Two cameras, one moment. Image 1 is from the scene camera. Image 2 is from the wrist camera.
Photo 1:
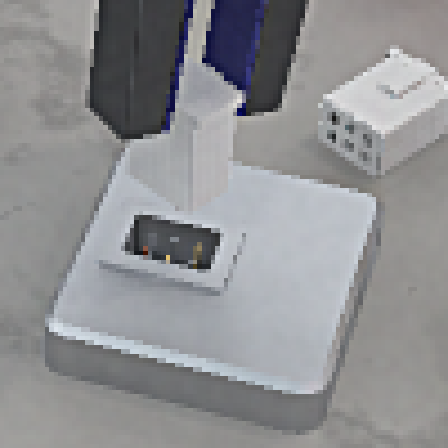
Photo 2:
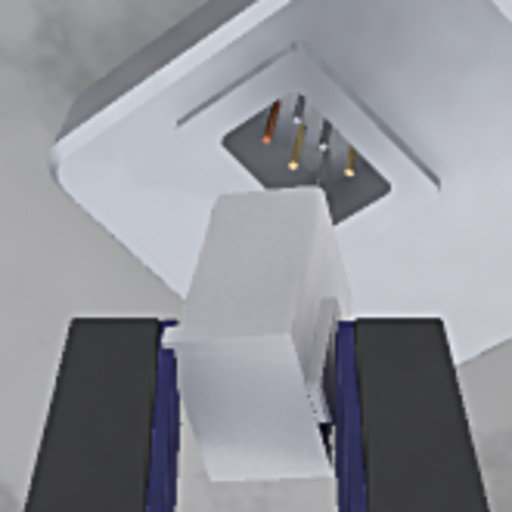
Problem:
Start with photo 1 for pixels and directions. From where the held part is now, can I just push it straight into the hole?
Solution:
Not yet. Turn the held part 29° counterclockwise, as seen from its tail end. Then push it straight in.
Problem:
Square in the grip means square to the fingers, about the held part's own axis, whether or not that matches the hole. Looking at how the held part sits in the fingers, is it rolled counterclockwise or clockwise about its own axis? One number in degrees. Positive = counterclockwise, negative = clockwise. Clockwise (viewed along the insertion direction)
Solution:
14
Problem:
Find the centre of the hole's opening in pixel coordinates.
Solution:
(172,242)
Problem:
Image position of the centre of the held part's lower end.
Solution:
(177,180)
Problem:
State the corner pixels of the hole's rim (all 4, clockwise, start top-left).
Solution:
(138,212), (223,232), (208,272), (121,251)
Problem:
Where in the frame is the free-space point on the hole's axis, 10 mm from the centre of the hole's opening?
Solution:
(176,199)
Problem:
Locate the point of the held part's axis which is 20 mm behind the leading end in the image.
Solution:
(185,92)
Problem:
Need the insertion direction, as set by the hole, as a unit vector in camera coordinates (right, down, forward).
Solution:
[-0.02, 0.81, 0.59]
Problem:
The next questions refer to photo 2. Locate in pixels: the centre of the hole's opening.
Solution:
(306,164)
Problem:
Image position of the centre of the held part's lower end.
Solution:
(285,251)
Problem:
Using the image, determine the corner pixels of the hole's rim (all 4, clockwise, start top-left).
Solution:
(216,140), (295,88), (396,189), (316,237)
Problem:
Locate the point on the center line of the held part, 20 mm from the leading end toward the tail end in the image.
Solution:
(252,395)
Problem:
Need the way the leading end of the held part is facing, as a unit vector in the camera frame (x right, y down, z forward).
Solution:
[0.16, -0.55, 0.82]
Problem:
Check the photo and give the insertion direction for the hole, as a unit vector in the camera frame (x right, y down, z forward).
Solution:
[0.16, -0.55, 0.82]
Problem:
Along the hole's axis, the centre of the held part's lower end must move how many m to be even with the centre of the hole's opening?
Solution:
0.014 m
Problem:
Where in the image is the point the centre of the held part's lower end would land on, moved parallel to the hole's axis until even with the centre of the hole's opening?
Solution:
(304,164)
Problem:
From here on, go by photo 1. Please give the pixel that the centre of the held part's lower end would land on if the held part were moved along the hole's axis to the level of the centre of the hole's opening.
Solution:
(171,241)
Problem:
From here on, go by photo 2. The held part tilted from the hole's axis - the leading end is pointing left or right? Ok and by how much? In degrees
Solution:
0°
